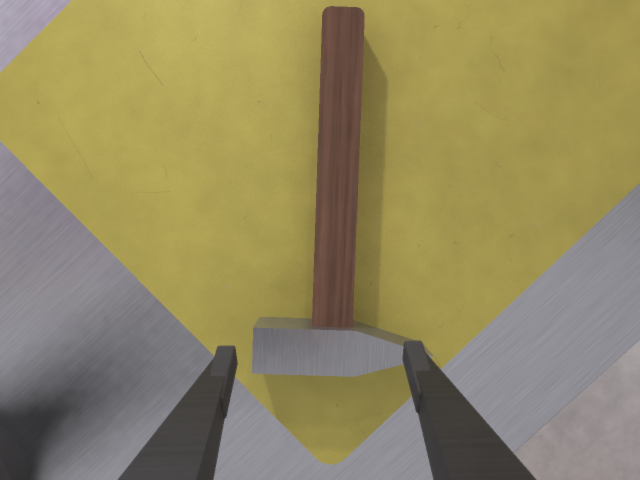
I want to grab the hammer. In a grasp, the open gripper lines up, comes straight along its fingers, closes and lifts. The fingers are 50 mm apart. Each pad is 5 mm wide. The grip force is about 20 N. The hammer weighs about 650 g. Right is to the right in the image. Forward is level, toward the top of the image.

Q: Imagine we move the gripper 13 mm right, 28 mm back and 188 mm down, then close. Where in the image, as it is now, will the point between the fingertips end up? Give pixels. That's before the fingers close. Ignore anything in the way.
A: (335, 308)

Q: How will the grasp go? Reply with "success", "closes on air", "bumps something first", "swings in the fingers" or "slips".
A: bumps something first

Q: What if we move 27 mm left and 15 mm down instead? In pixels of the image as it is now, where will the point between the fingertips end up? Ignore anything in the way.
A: (239, 338)

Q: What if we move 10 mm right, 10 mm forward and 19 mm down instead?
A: (348, 307)

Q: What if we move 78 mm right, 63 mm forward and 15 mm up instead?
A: (619, 131)

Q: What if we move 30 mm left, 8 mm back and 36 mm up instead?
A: (182, 439)

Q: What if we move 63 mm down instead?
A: (318, 308)

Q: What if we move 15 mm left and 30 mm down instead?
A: (279, 326)

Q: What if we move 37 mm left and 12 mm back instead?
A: (196, 391)
